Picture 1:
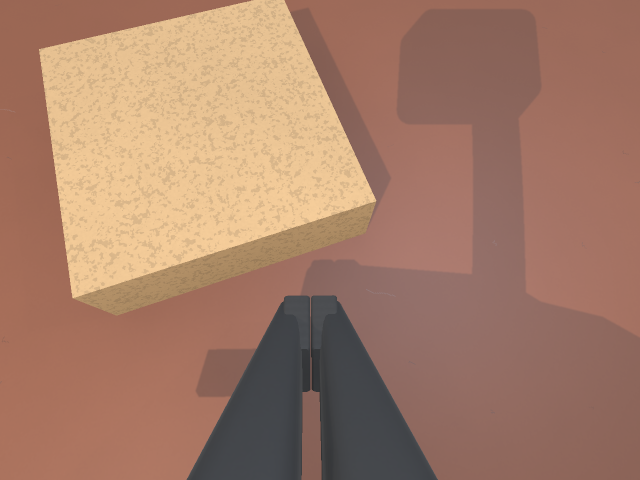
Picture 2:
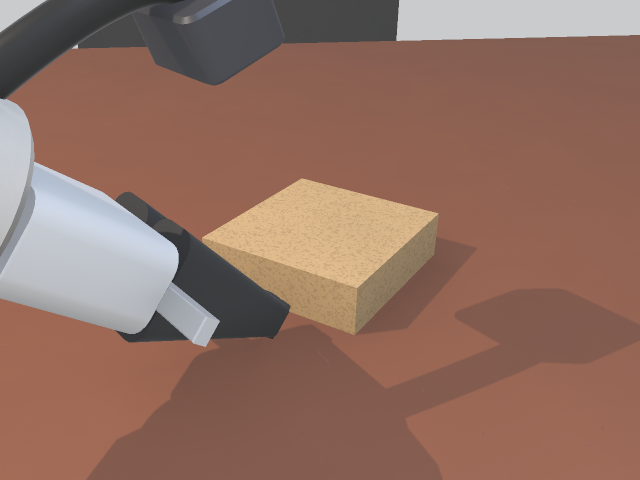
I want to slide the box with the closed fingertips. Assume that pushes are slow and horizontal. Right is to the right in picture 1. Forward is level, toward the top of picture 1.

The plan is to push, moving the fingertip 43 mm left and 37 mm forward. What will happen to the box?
It slides, and turns clockwise by about 20° (seen from above).
